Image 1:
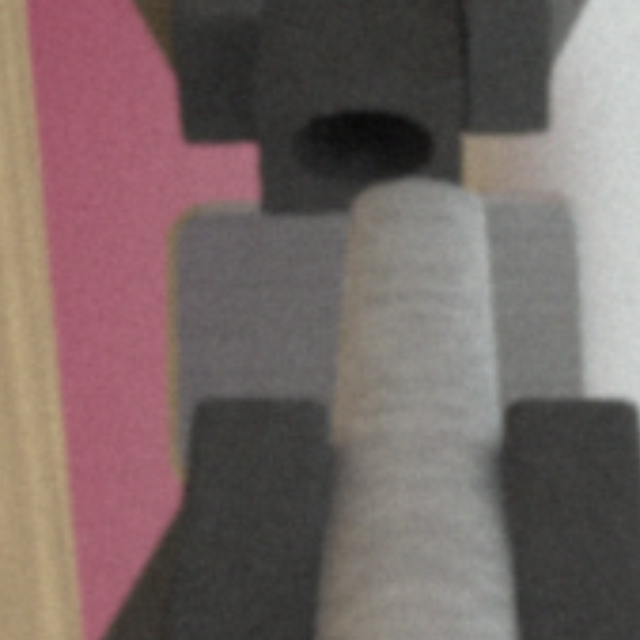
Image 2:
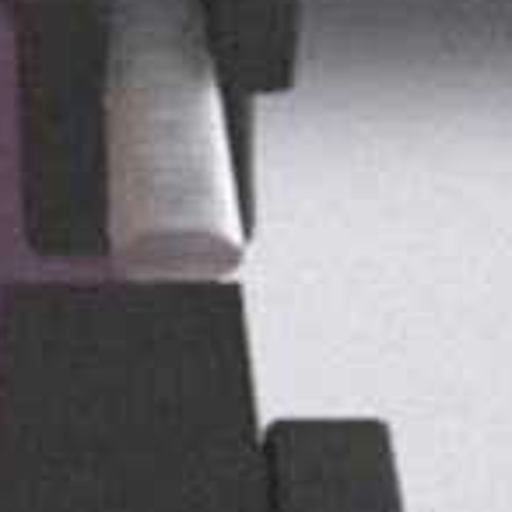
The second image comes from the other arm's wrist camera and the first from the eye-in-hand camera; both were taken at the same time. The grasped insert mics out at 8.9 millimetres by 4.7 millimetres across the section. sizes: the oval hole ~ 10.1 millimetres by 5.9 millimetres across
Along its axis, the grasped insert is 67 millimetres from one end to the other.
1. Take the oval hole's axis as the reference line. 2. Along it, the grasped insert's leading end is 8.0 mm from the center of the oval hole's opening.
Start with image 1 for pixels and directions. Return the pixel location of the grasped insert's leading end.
[417, 211]
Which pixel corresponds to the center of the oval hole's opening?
[360, 148]
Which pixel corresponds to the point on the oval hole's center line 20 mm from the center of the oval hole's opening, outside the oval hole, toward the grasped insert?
[356, 298]
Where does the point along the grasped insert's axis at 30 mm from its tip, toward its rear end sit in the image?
[416, 486]
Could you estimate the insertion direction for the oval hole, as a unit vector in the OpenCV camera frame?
[-0.02, -0.36, 0.93]
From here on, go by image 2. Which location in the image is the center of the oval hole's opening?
[121, 348]
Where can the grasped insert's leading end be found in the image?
[178, 258]
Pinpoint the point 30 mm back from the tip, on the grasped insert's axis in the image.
[156, 46]
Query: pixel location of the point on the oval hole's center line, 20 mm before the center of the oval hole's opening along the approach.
[118, 167]
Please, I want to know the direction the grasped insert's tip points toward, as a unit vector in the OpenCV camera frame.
[0.03, 0.46, -0.89]
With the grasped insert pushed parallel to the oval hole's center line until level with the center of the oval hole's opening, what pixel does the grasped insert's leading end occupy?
[183, 337]
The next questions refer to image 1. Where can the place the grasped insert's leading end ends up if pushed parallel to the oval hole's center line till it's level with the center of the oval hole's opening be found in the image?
[415, 157]
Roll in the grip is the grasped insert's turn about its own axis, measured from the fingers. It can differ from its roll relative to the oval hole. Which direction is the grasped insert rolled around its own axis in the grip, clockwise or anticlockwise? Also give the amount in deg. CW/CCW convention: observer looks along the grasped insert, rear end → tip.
0°
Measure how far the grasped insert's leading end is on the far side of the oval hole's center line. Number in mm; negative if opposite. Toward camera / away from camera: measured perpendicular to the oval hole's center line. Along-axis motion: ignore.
+0.7
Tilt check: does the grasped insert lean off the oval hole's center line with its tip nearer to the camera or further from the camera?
further
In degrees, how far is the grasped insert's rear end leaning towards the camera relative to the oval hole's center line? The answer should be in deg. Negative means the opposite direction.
+2
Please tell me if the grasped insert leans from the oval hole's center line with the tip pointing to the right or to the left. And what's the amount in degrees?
right, 1°
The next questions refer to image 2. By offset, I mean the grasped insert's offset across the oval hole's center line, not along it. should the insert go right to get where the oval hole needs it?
no
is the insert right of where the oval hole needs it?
yes
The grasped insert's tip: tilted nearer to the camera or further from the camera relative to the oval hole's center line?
nearer
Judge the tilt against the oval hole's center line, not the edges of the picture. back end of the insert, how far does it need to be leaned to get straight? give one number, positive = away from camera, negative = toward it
-2°
